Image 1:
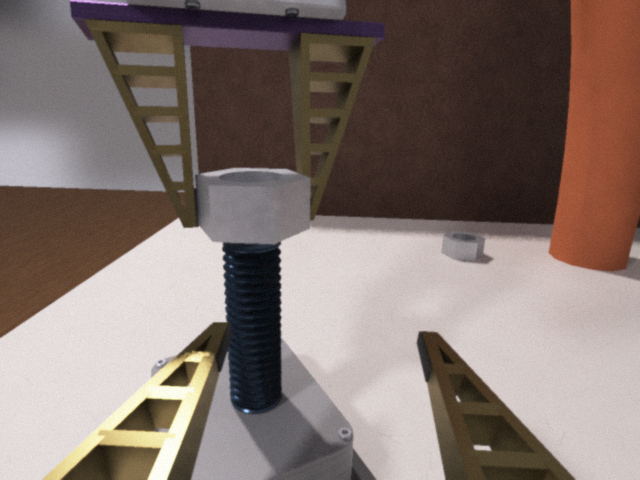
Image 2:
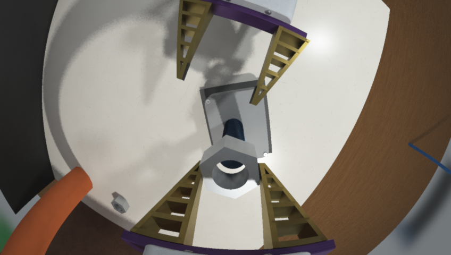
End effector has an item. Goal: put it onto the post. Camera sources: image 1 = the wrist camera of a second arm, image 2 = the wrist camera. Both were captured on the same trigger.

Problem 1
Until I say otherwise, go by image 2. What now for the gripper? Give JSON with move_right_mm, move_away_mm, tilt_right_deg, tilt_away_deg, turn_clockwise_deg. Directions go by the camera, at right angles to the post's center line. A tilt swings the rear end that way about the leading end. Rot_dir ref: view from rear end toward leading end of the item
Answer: {"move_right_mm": 0.9, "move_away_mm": 0.6, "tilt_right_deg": 0, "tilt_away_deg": 0, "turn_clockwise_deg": 0}
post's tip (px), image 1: [251, 240]
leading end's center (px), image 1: [253, 227]
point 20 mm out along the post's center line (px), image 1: [250, 191]
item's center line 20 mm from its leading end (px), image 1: [252, 177]
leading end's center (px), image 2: [231, 160]
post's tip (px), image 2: [232, 157]
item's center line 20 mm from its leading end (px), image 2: [230, 175]
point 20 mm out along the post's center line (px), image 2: [231, 171]
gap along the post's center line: 5.4 mm
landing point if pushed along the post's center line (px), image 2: [231, 157]
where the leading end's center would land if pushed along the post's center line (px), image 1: [254, 240]
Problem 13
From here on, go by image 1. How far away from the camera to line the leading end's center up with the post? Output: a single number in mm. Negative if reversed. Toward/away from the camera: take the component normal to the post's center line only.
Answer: 0.5
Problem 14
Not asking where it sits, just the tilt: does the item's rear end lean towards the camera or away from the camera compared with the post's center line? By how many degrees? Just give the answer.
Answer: 0°
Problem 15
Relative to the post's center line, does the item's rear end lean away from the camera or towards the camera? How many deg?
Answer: 0°
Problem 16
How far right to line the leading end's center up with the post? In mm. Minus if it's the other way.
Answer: -1.0
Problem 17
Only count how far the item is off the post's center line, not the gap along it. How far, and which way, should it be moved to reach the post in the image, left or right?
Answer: 1.0 mm left
